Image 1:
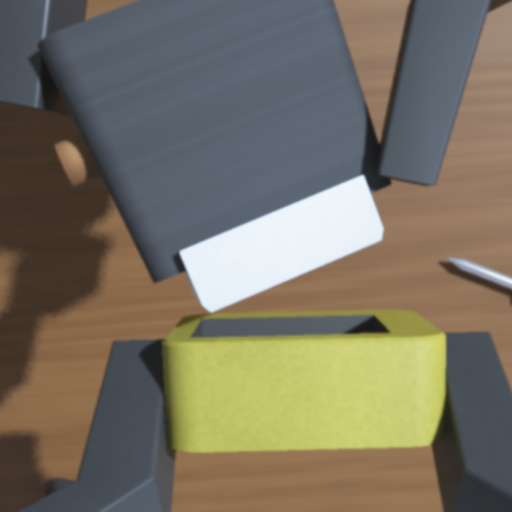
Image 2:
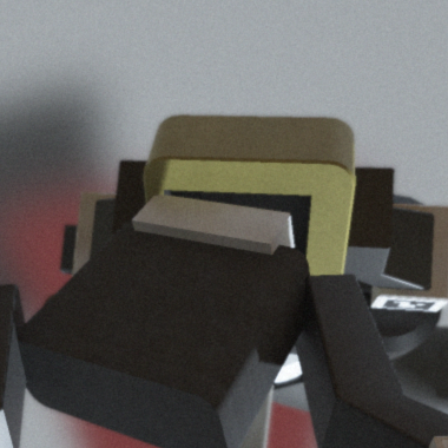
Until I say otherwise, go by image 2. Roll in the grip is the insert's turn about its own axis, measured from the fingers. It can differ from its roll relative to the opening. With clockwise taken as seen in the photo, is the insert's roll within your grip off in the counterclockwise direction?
Yes

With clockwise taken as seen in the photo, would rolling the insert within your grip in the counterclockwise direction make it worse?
Yes

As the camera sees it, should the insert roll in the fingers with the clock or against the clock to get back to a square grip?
with the clock

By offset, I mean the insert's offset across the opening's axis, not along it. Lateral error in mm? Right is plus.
-0.8 mm

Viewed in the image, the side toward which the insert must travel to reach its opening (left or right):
Right

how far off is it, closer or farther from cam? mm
closer, 3.7 mm

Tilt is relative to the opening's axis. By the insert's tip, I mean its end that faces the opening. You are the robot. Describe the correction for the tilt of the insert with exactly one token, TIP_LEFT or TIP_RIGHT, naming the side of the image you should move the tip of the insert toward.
TIP_LEFT

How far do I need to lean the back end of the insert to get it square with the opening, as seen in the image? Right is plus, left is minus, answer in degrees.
21°

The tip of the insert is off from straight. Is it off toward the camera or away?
toward

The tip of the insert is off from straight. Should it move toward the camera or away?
away

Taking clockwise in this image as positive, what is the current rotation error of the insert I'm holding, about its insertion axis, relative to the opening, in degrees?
-9°

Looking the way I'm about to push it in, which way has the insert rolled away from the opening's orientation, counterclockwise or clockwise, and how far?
Counterclockwise, 9°.

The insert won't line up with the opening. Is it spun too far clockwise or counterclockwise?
It's spun 9° too far counterclockwise.
